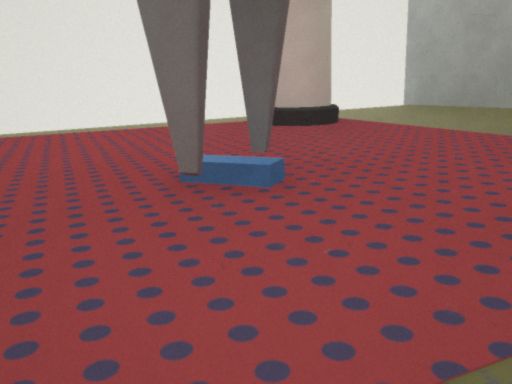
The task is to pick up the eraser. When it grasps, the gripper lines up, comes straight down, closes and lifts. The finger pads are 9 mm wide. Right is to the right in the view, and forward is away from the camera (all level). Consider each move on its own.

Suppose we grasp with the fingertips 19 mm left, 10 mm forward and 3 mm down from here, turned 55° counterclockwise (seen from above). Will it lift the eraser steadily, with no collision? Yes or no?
No

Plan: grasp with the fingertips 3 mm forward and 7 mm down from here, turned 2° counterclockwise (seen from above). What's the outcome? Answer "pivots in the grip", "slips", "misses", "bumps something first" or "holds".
holds

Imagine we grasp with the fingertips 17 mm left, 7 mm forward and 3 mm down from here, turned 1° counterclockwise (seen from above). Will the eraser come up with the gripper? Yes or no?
Yes

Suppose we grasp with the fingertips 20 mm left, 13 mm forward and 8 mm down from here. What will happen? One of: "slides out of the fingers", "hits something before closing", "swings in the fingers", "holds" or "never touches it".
holds

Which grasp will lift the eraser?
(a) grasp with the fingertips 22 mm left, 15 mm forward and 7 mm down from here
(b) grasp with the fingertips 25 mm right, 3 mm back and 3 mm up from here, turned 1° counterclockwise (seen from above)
(a)

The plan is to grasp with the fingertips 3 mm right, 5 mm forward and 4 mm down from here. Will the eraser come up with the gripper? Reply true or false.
true

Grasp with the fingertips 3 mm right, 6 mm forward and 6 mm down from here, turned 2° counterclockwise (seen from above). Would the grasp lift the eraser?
Yes.
